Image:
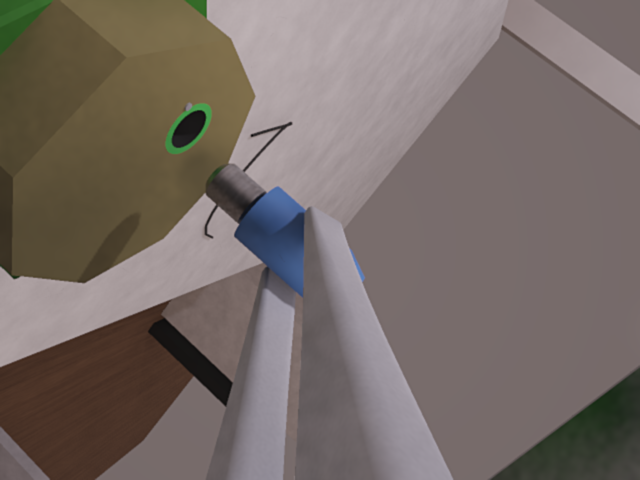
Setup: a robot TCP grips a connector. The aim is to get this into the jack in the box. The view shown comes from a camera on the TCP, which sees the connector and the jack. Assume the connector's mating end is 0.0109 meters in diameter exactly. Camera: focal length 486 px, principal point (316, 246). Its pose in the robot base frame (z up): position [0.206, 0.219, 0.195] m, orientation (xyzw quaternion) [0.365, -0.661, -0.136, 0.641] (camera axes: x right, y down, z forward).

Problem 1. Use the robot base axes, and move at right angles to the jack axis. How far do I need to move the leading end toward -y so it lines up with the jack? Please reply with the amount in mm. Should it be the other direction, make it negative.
3
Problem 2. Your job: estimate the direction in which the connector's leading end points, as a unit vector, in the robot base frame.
[0.09, 0.02, -1.00]
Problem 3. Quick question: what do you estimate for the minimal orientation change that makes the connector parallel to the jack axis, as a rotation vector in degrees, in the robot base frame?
[-1, 5, 0]
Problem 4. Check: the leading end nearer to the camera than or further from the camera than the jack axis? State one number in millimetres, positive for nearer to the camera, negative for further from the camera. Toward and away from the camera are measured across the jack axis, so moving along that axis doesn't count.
-3
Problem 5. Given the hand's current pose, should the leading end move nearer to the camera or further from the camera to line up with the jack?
nearer
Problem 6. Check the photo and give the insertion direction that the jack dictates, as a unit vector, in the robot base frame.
[0.00, 0.00, -1.00]
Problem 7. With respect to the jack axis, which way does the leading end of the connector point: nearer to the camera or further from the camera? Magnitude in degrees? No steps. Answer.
nearer, 5.5 deg
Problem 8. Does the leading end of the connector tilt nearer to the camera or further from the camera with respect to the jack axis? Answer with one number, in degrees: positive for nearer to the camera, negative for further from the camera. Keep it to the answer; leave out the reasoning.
5.5
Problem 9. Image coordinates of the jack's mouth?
(189, 129)
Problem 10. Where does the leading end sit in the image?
(216, 175)
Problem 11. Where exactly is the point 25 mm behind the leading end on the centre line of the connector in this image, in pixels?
(289, 240)
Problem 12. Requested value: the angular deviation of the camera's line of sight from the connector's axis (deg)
73.4 deg
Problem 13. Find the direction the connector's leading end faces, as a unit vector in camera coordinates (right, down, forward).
[-0.75, -0.66, 0.04]
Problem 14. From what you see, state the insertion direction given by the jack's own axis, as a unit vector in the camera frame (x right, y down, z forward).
[-0.75, -0.65, 0.14]
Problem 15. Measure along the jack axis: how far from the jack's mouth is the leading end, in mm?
12 mm
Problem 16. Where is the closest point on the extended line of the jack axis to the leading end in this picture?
(223, 159)
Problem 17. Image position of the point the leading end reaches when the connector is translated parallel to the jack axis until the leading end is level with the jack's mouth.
(182, 146)
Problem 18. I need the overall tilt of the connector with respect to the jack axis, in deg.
5.5 deg
